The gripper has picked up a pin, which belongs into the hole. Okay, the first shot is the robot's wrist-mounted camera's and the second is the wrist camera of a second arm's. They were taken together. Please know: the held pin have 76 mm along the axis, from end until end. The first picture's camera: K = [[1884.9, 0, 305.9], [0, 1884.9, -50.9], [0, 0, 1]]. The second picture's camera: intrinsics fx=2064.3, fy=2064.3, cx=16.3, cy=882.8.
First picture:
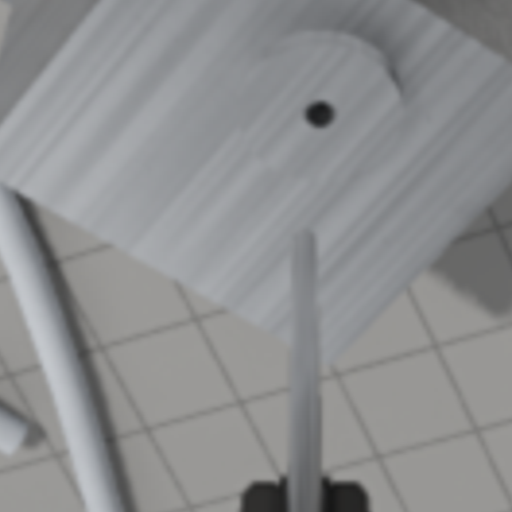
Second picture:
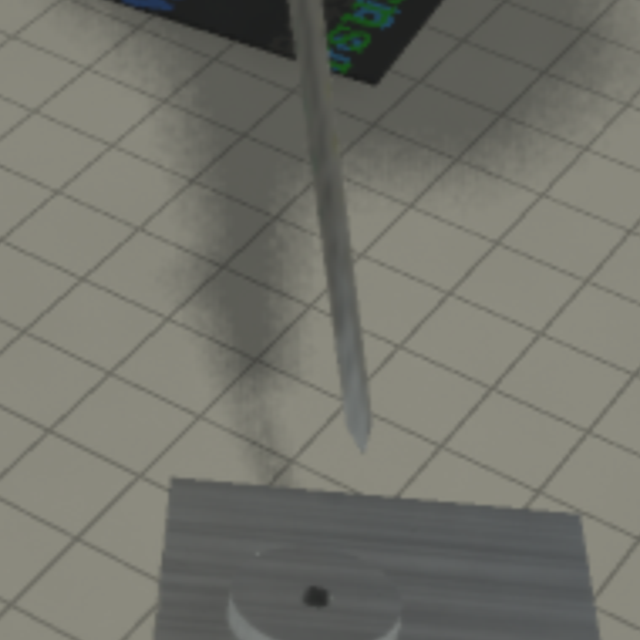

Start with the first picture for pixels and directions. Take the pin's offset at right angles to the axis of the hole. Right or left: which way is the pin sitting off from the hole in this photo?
left
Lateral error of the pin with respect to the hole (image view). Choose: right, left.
Left
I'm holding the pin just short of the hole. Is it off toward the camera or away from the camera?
It's off away from the camera.
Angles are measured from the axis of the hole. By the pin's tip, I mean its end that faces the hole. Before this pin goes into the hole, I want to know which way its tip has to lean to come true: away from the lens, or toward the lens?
Toward the lens
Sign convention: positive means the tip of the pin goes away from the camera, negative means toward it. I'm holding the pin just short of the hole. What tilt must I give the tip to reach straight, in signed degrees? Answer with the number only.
-18
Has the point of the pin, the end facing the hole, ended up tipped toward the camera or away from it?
Away from it
